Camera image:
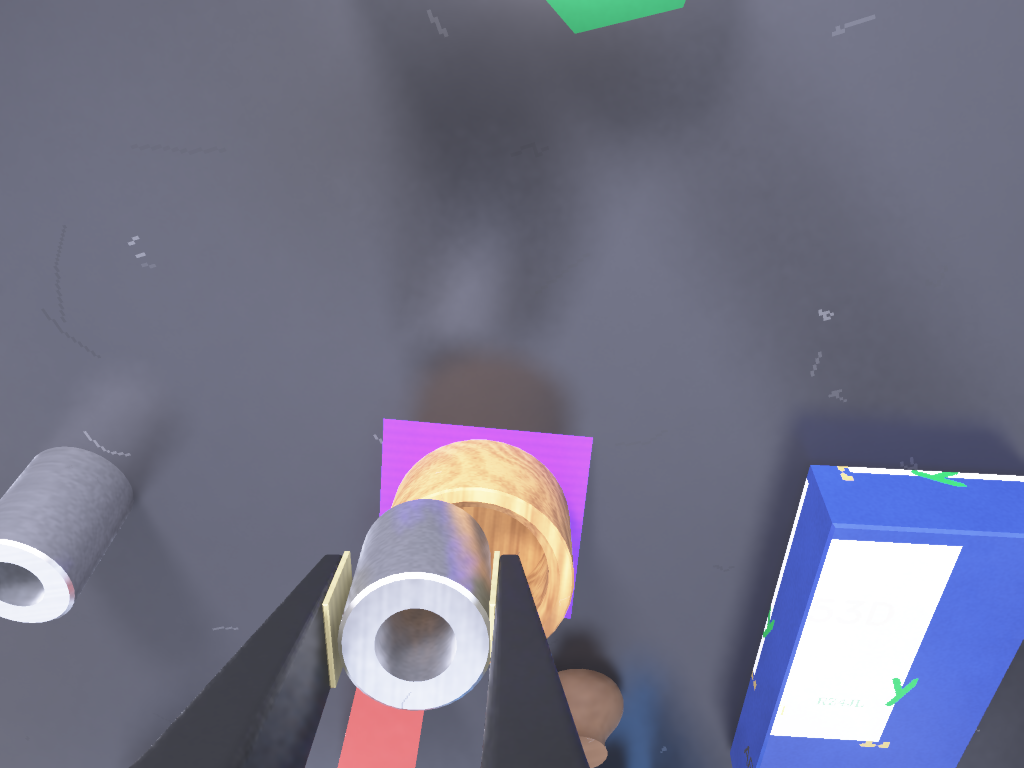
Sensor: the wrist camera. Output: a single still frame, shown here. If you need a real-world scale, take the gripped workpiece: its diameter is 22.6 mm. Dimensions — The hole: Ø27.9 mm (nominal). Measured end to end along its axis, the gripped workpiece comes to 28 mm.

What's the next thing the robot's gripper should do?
Tilt the gripped workpiece's back end 3° left and 4° to the far side, pivoting on its leading end. Move the gripped workpiece 8.9 mm right and 5.4 mm to the far side. Then slide it straight in.
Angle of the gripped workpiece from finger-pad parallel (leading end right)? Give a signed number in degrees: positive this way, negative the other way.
-4
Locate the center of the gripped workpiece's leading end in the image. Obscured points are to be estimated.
(426, 558)
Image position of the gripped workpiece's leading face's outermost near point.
(436, 499)
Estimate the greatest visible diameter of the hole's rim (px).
152 px
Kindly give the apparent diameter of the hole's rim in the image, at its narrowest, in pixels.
132 px
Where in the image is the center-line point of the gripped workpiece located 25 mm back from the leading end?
(417, 634)
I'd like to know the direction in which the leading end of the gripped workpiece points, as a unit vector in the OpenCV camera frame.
[-0.04, -0.25, 0.97]
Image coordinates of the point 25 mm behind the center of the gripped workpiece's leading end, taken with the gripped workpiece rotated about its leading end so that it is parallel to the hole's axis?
(405, 643)
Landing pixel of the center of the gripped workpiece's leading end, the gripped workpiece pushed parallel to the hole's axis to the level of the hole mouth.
(429, 546)
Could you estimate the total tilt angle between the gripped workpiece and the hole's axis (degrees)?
5°
